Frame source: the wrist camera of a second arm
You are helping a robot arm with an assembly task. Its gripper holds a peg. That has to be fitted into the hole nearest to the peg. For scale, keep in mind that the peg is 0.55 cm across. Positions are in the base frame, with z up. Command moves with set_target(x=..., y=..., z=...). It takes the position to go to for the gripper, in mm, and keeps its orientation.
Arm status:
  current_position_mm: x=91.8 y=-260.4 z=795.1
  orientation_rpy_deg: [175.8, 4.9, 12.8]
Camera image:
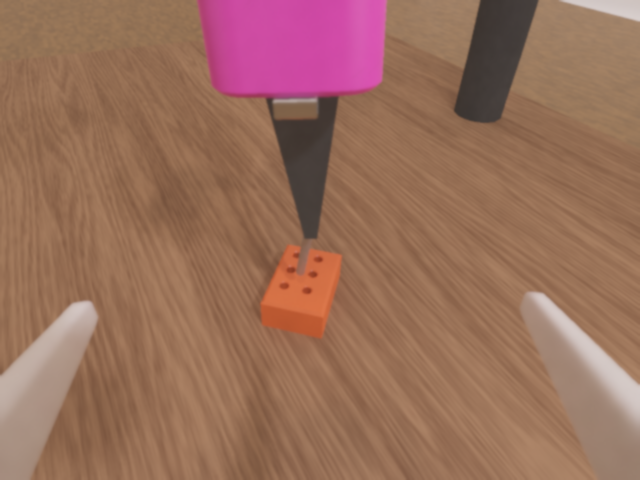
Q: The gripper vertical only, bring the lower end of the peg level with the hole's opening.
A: set_target(x=91.8, y=-260.4, z=780.6)
